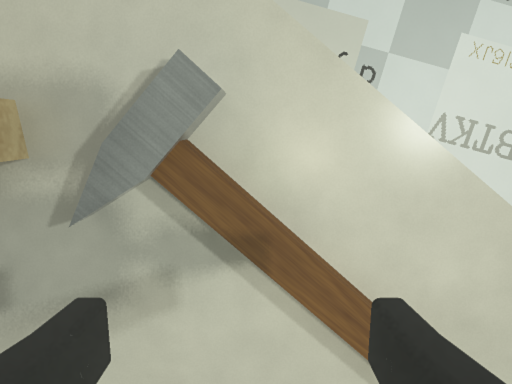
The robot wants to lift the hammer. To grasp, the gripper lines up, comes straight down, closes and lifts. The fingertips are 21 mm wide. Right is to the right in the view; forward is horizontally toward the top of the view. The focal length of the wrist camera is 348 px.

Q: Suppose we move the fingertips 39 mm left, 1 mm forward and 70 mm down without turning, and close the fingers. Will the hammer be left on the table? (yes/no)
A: yes

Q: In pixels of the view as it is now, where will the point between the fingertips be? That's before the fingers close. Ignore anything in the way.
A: (163, 244)

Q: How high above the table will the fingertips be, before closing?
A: 13 mm
